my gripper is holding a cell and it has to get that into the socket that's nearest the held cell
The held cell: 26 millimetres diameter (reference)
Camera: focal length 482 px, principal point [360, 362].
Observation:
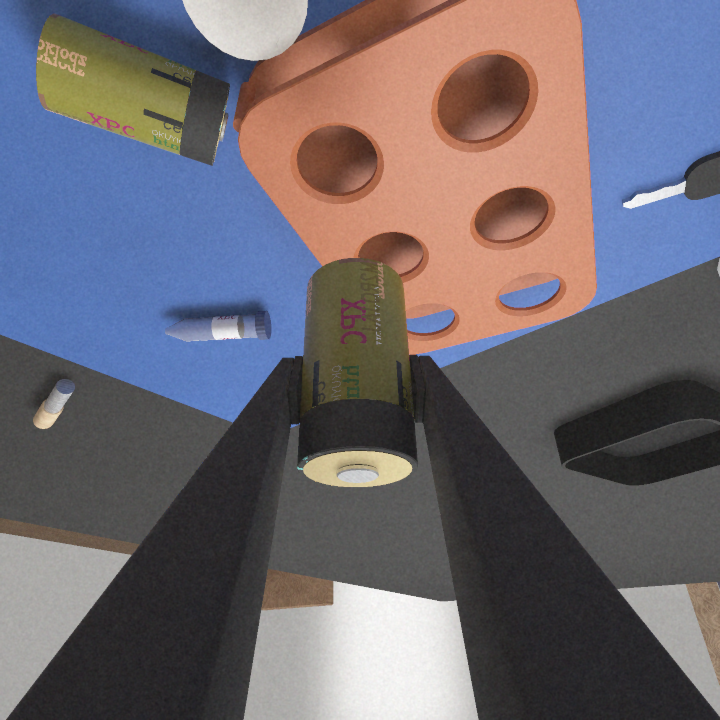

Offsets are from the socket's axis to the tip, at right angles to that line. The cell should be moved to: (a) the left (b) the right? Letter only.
a
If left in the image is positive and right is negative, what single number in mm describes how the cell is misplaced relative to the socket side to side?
-5.4 mm
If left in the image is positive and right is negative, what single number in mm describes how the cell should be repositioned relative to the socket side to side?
+5.4 mm
